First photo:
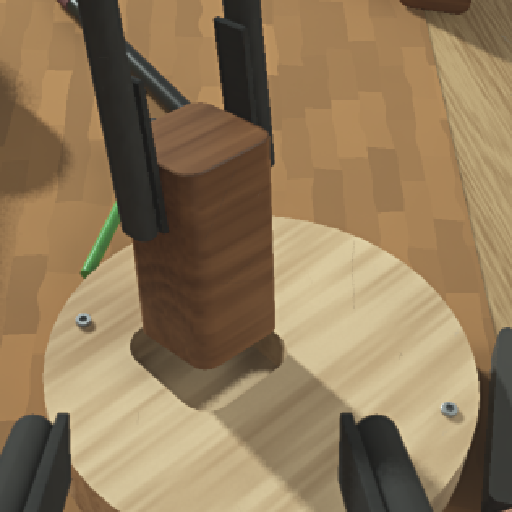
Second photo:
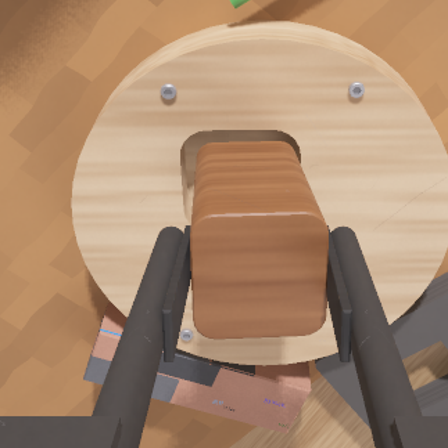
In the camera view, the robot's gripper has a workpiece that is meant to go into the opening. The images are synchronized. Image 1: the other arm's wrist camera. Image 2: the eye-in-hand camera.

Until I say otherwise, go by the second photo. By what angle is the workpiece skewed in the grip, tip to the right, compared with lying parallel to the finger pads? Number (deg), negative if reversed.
-3.6
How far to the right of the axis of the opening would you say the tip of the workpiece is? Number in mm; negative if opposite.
2
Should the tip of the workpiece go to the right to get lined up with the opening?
No
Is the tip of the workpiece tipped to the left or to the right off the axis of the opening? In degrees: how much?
Left, 3.2°
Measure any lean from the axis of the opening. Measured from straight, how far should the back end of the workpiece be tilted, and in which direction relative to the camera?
11.6°, away from the camera
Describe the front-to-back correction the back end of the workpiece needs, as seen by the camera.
Leaning away from the camera
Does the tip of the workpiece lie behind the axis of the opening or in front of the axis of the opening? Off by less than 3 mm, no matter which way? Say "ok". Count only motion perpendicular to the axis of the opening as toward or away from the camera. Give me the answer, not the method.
ok
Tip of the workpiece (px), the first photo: [209, 327]
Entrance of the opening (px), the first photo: [208, 347]
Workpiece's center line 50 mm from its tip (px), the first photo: [196, 168]
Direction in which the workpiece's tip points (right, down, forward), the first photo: [0.06, 0.80, 0.60]
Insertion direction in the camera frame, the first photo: [-0.02, 0.67, 0.74]
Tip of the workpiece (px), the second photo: [246, 188]
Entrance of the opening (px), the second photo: [241, 183]
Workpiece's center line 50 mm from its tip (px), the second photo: [257, 260]
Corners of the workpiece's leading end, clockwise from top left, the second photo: [195, 142], [295, 140], [294, 233], [198, 235]
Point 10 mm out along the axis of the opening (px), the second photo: [240, 200]
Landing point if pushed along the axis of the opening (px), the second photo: [246, 178]
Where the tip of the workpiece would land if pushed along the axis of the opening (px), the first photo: [208, 341]
